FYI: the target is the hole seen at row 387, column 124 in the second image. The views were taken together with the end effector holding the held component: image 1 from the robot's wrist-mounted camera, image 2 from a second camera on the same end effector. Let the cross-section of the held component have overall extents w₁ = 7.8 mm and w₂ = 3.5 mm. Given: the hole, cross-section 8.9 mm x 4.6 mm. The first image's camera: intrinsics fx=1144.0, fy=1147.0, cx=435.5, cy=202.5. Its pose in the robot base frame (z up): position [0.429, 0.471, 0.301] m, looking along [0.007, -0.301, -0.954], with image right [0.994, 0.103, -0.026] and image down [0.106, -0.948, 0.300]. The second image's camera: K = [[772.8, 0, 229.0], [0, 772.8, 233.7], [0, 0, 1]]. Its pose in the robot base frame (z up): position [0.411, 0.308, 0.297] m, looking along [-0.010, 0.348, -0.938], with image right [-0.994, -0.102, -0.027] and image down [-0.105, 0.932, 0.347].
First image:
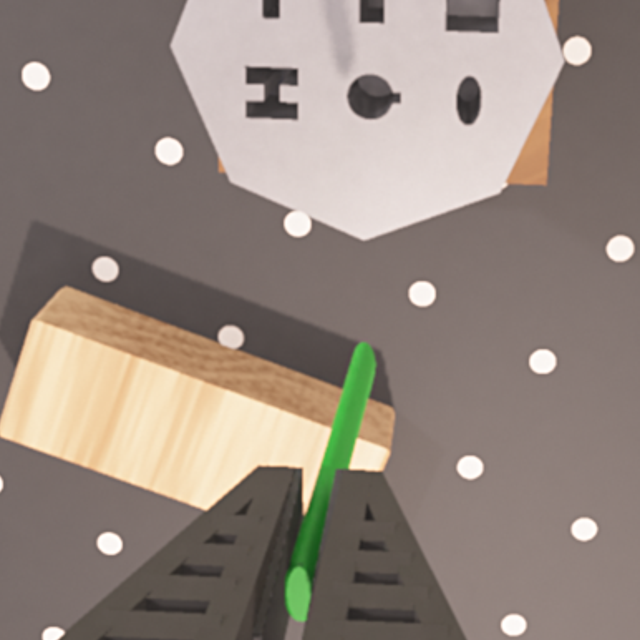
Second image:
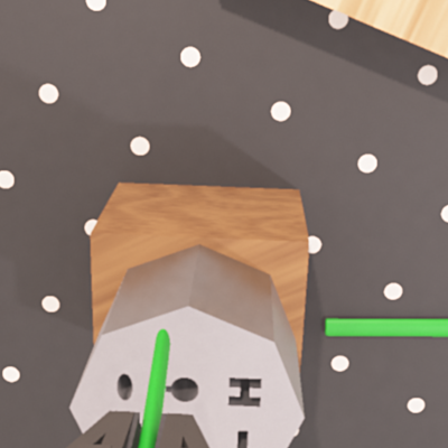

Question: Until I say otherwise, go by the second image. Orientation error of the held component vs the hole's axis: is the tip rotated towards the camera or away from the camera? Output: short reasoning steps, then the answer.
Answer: If it were straight, the held component would be seen about 29° from end-on
It's seen about 27° from end-on
Its rear end leans 29 - 27 = 2° towards the camera, so its tip points away from the camera
=> away
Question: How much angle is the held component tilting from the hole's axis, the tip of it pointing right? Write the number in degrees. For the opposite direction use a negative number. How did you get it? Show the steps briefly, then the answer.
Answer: Tip at (162, 343)
30 mm back along its center line: (152, 414)
If it were straight, that would be at (145, 418)
The difference has a component of 5.7 px right
At about 5.25 px/mm, that's 5.7 / 5.25 = 1.1 mm
Its rear end leans asin(1.1 / 30) = 2° that way, so its tip points left
=> -2
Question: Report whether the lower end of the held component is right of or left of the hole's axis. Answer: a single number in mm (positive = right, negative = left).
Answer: 6.5
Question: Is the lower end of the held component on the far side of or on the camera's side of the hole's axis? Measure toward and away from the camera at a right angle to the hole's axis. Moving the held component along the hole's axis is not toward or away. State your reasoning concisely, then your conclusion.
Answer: The second image: tip at (162, 343), hole at (124, 387)
The first image: tip at (364, 363), hole at (468, 100)
Let g be the gap along the axis, d the offset away from the second image's camera, and s the offset to the right in the second image
s ≈ 6.5 mm
In the second image it looks -11.6 mm out along the axis: 0.54 g + 0.84 d - 0.02 s = -11.6
In the first image it looks 39.9 mm out along the axis: 0.21 g - 0.94 d - 0.27 s = 39.9
Solving: g = 35.4 mm, d = -36.4 mm
=> camera's side
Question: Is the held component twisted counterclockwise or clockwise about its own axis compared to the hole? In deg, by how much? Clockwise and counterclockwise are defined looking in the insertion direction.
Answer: 0°
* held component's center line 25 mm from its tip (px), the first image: (339, 450)
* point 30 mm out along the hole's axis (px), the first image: (469, 144)
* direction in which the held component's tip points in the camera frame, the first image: [0.07, -0.33, 0.94]
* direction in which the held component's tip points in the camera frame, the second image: [-0.02, -0.32, 0.95]
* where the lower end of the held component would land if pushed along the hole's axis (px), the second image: (177, 280)
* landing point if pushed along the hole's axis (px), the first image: (380, 279)
